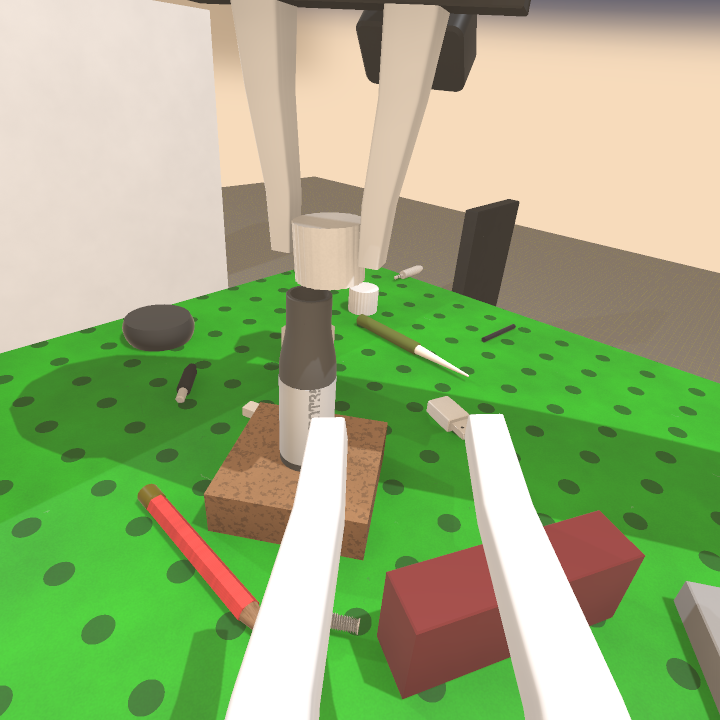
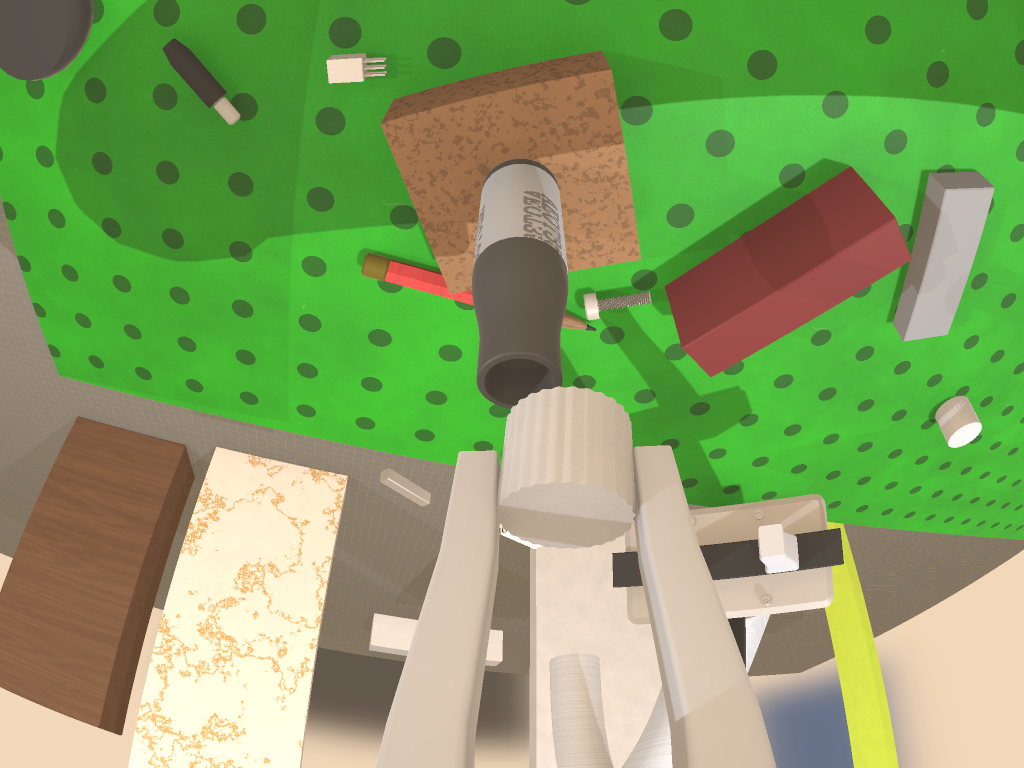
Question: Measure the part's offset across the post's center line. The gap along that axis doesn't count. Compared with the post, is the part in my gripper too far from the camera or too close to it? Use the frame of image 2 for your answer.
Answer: It's too far from the camera.
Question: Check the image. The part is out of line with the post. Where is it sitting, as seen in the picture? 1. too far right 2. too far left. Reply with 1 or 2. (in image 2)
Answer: 1
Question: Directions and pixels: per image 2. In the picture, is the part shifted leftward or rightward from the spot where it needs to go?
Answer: It's shifted rightward.
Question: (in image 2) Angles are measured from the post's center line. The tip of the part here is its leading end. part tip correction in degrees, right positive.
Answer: -4
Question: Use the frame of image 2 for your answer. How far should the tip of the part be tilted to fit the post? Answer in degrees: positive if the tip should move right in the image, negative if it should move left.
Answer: -4°
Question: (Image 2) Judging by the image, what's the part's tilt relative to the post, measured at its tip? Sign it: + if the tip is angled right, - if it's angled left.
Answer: 4°
